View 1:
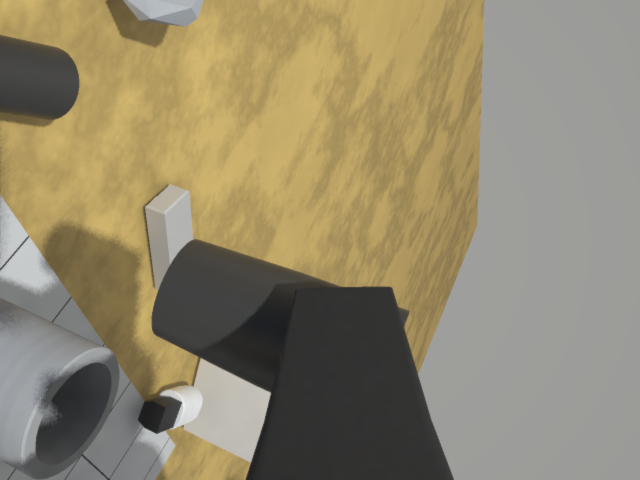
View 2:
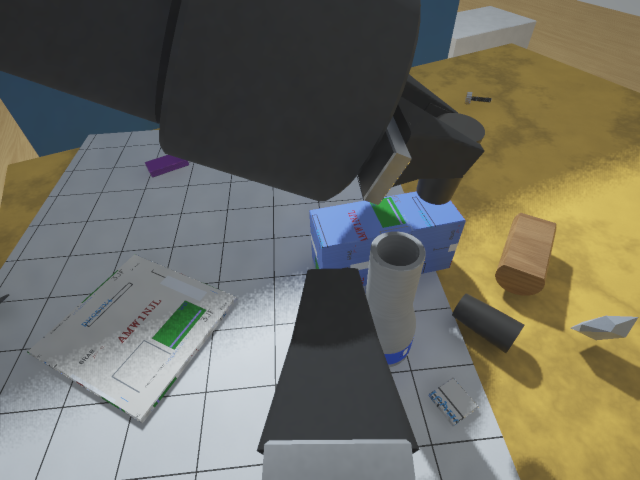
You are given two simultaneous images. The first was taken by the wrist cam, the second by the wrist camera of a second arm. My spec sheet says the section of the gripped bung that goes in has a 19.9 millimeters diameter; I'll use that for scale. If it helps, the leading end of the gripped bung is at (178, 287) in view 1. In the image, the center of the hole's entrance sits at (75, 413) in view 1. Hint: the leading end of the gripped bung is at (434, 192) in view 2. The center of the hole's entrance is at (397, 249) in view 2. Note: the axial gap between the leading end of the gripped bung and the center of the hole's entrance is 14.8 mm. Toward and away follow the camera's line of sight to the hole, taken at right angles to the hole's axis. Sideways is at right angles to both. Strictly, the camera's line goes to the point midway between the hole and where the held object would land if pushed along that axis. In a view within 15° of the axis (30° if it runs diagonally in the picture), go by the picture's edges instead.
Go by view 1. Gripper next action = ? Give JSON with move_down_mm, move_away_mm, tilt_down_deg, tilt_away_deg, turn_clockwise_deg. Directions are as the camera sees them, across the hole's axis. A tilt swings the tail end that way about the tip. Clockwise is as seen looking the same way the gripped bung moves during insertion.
{"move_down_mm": 27.0, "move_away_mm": 16.5, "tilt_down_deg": 2, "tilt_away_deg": -7, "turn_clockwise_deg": 0}

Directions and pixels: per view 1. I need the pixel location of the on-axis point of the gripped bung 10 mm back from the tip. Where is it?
(232, 309)

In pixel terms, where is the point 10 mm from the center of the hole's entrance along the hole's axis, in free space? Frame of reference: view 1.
(119, 435)

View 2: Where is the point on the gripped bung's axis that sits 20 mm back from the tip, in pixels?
(446, 160)

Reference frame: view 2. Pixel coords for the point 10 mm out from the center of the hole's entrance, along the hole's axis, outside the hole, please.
(400, 235)

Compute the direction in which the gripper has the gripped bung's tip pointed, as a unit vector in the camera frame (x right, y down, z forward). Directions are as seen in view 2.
[-0.04, 0.62, 0.78]

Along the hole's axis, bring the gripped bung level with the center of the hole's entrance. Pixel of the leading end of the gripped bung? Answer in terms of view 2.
(428, 214)

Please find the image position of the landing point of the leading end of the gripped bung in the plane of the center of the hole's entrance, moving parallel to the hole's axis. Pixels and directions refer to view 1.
(107, 257)

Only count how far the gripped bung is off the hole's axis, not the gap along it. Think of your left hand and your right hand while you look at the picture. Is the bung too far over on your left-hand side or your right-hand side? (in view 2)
It's too far over on the right-hand side.

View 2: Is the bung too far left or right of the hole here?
right

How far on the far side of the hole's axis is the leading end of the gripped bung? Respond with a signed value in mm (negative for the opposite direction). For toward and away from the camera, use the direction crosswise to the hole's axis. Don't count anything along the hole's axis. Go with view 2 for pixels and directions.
29.7

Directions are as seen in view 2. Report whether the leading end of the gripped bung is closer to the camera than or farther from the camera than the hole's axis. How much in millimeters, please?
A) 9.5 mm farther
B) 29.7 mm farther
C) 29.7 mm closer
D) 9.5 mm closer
B

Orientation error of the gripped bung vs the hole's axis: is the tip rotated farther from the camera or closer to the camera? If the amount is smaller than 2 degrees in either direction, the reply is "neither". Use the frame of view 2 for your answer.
farther

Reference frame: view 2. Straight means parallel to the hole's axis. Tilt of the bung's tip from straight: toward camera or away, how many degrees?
Away, 4°
